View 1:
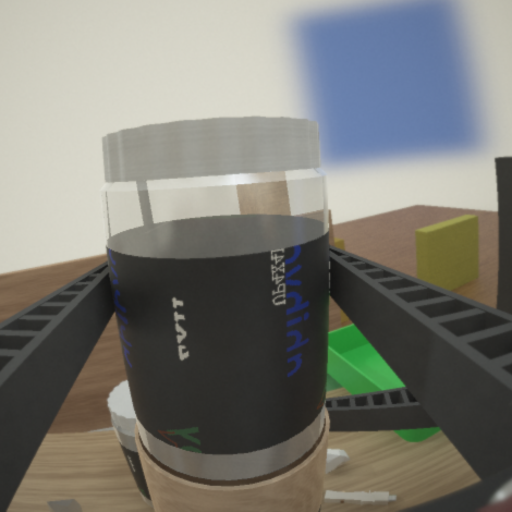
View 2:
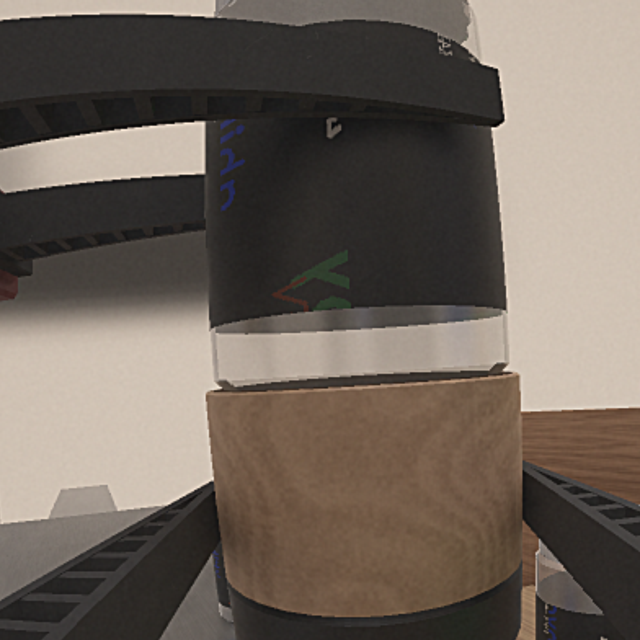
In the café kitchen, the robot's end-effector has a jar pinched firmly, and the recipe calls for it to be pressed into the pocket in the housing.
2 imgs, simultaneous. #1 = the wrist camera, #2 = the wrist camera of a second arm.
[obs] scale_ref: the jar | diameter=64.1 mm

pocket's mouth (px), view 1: [231, 418]
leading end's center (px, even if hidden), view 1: [231, 418]
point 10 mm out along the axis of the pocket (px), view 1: [229, 396]
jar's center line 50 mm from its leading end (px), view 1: [220, 285]
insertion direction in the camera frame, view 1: [0.06, 0.99, 0.14]
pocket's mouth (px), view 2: [362, 379]
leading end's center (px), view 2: [362, 378]
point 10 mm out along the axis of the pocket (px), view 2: [359, 333]
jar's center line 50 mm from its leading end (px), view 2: [349, 158]
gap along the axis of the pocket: 0.2 mm
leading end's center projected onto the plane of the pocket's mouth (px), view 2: [362, 379]
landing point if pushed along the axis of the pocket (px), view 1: [231, 418]
